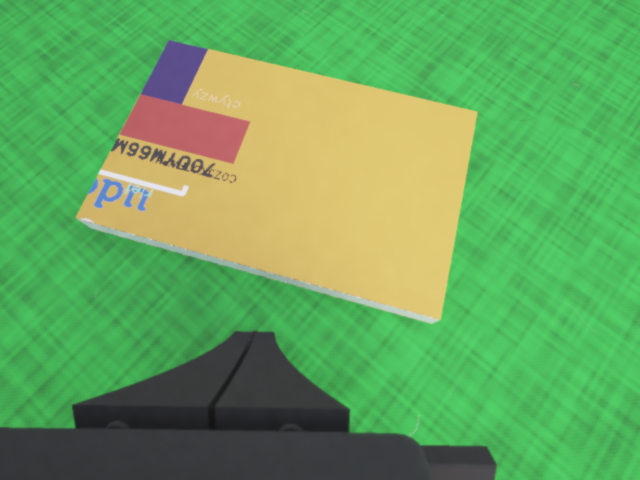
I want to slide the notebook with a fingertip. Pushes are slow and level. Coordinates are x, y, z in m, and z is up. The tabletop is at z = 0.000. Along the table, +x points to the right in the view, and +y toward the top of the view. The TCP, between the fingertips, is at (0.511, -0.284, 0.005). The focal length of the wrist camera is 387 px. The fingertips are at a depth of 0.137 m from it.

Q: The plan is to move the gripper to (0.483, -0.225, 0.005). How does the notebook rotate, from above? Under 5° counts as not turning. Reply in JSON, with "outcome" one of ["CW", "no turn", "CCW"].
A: {"outcome": "CW"}

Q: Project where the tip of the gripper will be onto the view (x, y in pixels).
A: (191, 188)

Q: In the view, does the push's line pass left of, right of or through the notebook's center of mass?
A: Left of it

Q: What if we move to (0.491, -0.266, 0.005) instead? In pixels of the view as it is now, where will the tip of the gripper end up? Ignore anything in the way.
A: (203, 289)
